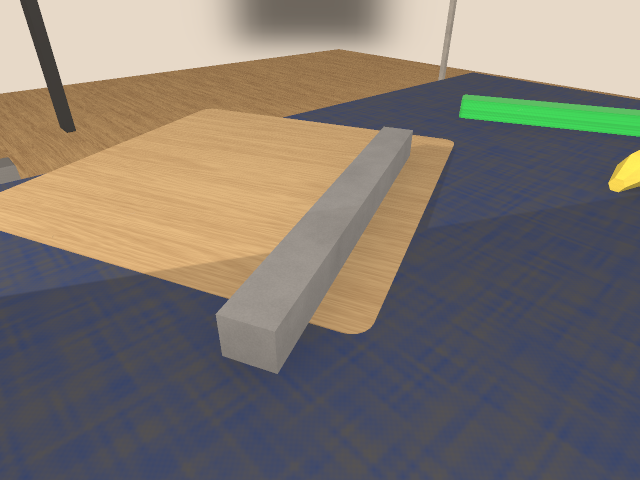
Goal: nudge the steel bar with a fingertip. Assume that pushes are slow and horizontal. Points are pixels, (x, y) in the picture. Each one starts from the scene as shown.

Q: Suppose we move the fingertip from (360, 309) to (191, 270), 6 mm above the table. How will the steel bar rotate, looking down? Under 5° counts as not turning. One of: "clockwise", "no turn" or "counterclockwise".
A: clockwise

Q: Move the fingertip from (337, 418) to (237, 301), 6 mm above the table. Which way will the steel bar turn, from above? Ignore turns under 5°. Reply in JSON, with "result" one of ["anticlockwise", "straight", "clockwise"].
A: {"result": "clockwise"}

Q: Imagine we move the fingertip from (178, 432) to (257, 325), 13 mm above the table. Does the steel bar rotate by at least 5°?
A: No.
